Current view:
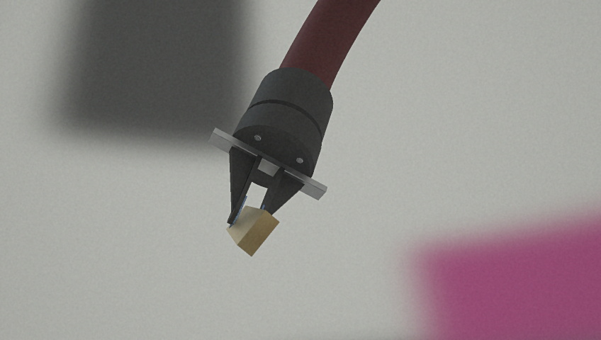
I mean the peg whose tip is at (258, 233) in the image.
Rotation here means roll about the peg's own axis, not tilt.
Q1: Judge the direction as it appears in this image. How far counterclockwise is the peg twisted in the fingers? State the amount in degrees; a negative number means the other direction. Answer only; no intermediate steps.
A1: -13
